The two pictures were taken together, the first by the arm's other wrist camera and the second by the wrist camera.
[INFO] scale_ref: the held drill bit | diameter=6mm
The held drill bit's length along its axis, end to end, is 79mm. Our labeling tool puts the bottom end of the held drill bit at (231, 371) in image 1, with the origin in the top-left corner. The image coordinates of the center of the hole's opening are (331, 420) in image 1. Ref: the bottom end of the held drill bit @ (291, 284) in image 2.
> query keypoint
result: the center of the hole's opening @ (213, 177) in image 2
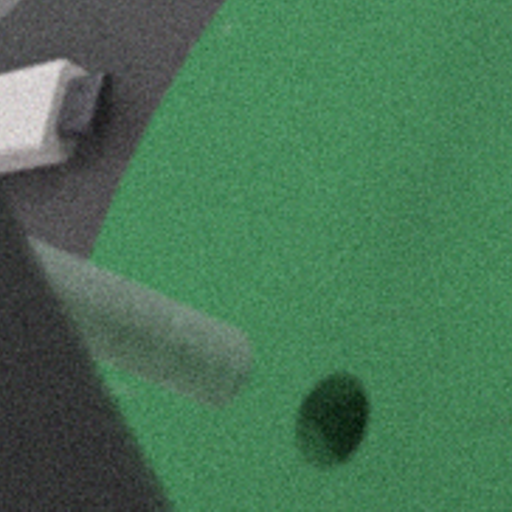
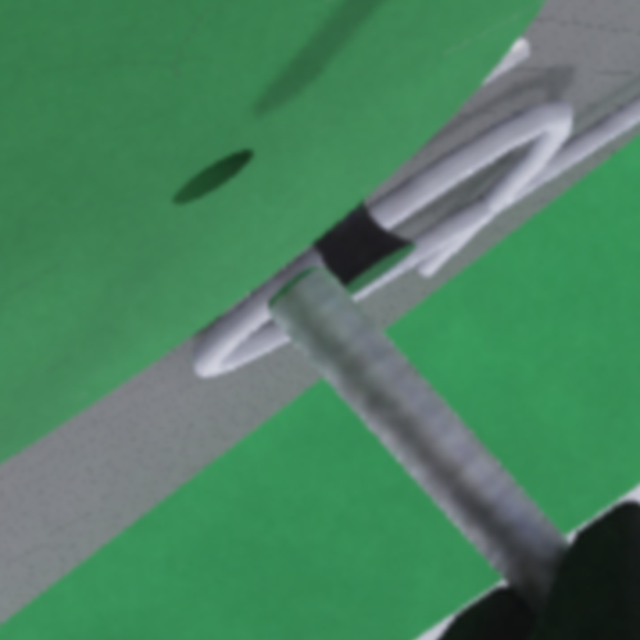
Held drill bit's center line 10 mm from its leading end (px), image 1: (123, 324)
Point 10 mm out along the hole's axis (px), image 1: (238, 373)
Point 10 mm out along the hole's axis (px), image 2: (286, 276)
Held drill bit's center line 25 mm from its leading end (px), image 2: (496, 514)
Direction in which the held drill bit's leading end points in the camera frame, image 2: [-0.66, -0.75, -0.04]
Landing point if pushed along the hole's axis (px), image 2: (212, 177)
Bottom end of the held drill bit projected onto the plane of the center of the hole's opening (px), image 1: (332, 422)

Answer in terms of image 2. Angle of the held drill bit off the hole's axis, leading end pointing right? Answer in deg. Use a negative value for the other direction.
-5

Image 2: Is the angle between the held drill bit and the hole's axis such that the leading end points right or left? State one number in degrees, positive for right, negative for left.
-5

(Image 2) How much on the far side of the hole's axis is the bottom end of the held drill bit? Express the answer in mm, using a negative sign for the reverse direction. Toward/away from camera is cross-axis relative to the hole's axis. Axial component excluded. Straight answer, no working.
-0.2
